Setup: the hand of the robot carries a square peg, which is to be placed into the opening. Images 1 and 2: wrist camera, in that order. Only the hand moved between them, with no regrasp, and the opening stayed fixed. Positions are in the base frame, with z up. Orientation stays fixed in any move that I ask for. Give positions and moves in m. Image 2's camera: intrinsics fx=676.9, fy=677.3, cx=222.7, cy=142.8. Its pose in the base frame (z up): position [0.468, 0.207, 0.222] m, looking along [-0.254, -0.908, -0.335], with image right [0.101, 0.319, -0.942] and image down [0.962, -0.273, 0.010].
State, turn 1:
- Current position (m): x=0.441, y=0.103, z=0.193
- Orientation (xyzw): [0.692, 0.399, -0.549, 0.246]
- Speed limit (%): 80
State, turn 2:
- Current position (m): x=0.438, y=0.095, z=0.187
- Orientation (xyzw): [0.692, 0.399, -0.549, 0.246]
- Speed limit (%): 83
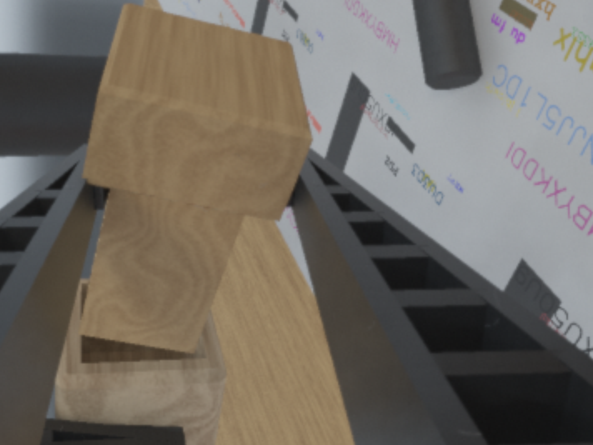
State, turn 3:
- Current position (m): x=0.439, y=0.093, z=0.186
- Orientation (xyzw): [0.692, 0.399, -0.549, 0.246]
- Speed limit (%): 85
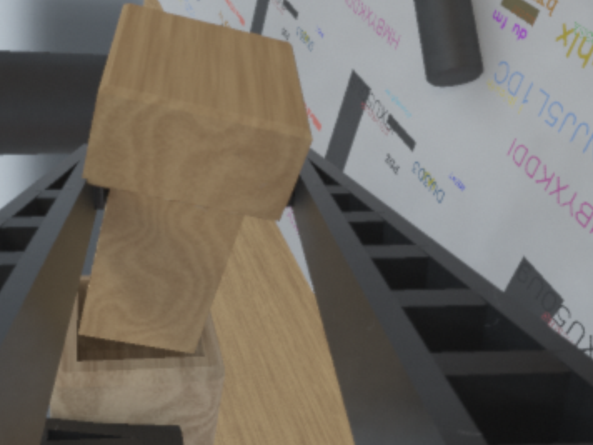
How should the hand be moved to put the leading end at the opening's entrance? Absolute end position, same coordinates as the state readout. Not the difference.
x=0.441, y=0.085, z=0.185
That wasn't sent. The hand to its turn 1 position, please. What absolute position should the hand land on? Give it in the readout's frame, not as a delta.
x=0.441, y=0.103, z=0.193
